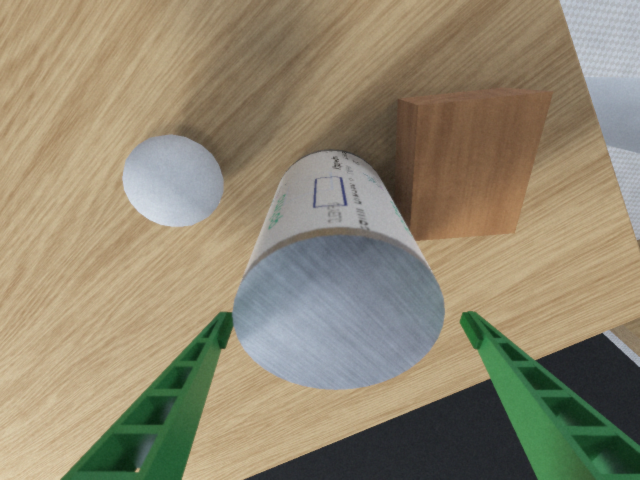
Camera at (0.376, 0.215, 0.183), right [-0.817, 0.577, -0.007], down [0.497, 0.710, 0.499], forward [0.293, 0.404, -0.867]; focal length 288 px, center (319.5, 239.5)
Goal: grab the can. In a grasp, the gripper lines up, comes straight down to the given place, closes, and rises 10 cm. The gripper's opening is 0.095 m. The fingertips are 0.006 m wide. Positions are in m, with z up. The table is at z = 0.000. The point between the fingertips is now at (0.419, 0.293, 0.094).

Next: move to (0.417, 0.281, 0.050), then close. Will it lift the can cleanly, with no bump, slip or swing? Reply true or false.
true

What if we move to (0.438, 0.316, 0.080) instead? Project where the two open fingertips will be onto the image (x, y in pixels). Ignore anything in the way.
(245, 338) and (429, 338)

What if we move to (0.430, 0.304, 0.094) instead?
(233, 341) and (445, 341)

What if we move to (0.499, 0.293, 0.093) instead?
(118, 381) and (305, 381)

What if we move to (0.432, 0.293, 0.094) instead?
(211, 329) and (430, 329)

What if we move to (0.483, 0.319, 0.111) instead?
(162, 432) and (364, 433)

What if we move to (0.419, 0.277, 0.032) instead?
(243, 223) and (406, 222)

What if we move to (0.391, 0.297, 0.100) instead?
(292, 303) and (542, 303)

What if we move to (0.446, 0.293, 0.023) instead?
(232, 255) and (376, 255)
